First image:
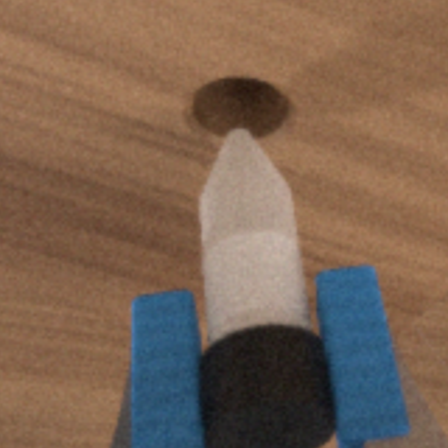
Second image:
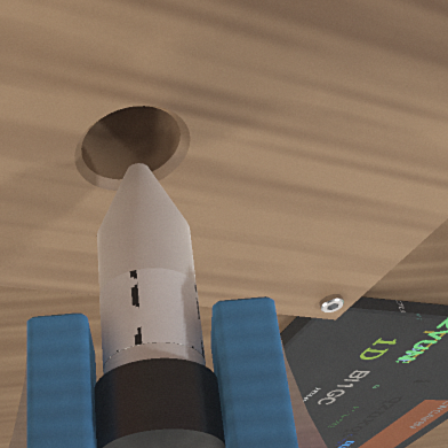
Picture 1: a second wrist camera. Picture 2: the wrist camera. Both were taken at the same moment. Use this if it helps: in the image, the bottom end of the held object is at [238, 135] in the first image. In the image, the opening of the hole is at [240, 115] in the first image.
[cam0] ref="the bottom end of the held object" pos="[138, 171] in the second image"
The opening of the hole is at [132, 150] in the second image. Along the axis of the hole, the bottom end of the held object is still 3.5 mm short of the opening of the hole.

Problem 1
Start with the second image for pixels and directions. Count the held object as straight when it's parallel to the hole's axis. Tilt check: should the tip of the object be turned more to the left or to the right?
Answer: left
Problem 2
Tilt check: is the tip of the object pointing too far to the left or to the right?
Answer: right
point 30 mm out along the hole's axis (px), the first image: [226, 322]
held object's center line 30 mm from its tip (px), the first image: [261, 349]
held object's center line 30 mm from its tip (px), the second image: [155, 379]
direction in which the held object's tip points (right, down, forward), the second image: [-0.05, -0.88, 0.47]
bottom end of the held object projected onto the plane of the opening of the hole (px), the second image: [132, 150]
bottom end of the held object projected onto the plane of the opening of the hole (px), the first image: [239, 115]
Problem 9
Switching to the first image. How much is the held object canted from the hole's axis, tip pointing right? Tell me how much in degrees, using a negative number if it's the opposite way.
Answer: -8
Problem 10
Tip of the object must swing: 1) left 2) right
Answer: 2
